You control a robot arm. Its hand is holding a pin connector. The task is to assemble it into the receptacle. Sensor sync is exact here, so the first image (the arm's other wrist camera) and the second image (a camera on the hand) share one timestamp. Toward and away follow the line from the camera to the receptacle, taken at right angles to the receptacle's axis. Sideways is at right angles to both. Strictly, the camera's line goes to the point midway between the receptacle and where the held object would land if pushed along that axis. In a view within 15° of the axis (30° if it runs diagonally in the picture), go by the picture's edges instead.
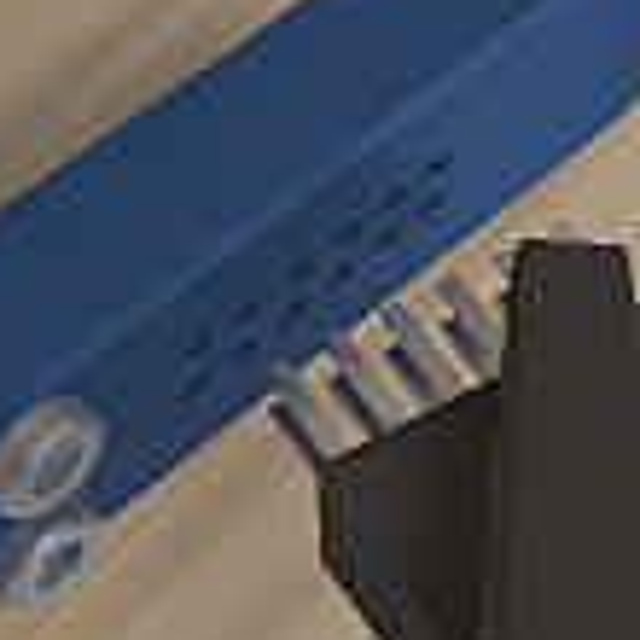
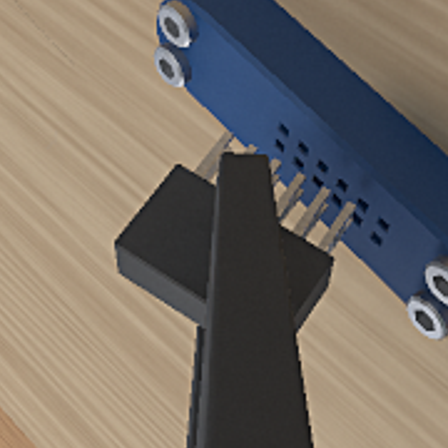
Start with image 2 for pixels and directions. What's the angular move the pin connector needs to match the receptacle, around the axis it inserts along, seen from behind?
2 degrees clockwise
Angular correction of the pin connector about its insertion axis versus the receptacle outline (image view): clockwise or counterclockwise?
clockwise
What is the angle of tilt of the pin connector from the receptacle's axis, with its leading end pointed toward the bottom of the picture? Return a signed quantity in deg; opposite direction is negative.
-16
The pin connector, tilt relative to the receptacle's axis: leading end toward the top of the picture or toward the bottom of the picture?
up
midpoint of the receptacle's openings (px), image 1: (320, 277)
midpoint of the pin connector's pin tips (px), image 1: (419, 317)
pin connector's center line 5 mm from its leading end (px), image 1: (470, 380)
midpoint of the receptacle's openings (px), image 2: (329, 183)
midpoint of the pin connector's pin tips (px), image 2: (288, 176)
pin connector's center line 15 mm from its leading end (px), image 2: (220, 269)
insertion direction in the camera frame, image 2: [0.73, -0.49, 0.48]
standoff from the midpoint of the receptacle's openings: 4.5 mm
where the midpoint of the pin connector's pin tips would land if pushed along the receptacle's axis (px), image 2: (314, 157)
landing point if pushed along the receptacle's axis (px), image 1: (360, 267)
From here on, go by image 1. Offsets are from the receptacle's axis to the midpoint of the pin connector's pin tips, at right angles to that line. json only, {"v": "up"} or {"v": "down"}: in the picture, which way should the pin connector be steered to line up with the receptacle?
{"v": "down"}
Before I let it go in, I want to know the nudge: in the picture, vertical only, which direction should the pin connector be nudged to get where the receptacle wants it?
Down
